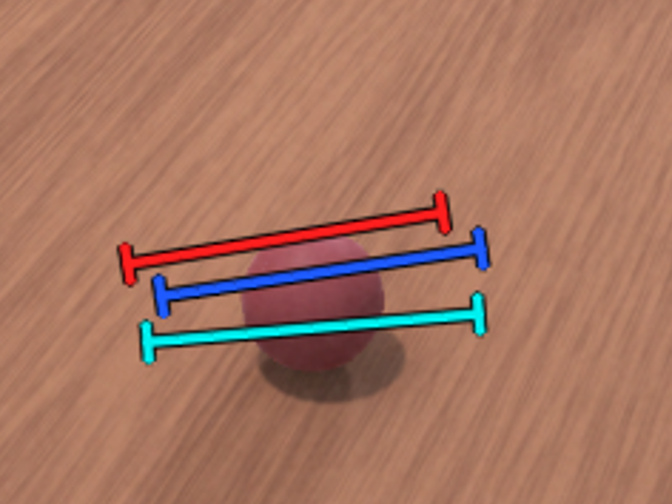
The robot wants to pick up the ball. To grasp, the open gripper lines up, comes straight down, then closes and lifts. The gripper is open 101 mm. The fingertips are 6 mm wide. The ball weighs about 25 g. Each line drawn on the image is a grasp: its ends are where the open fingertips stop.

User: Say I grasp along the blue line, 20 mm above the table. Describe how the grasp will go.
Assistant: A finger catches its edge, and pushes it aside.
